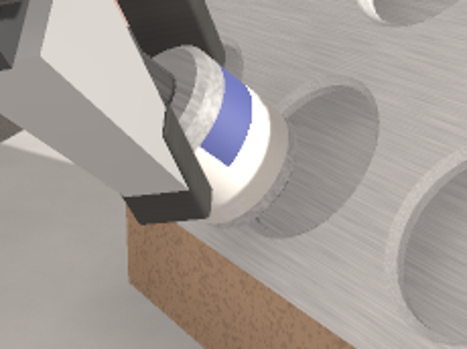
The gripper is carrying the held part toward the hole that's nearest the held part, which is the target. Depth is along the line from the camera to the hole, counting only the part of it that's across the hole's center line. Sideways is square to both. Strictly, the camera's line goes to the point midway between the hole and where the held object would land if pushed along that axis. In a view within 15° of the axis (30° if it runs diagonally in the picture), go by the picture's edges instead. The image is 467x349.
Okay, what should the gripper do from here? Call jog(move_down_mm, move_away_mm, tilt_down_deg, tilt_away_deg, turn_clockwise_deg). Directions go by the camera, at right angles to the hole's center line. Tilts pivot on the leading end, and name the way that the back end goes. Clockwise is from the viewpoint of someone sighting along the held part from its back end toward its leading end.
jog(-11.6, -10.3, 2, 0, 0)
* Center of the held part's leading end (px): (250, 173)
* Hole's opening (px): (303, 155)
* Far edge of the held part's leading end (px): (222, 154)
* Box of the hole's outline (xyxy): [242, 81, 372, 231]
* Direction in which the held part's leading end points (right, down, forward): [0.69, 0.44, 0.58]
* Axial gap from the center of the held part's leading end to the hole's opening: 3.0 mm
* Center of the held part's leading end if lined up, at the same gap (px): (295, 149)
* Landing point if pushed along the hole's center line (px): (257, 178)
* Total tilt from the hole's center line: 2 deg
